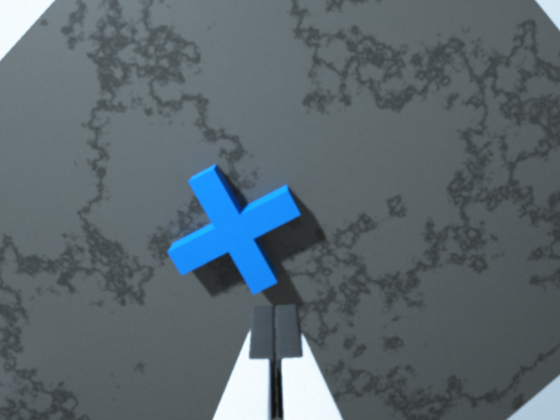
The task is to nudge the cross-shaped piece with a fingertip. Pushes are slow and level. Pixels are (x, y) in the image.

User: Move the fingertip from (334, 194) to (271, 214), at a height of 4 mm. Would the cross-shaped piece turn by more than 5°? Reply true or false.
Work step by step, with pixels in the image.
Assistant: In the image, it goes mostly left.
The center of mass is at (235, 229).
The push's line passes through the center of mass.
Pushing left, through the center of mass, slides it with almost no turn.
Answer: false
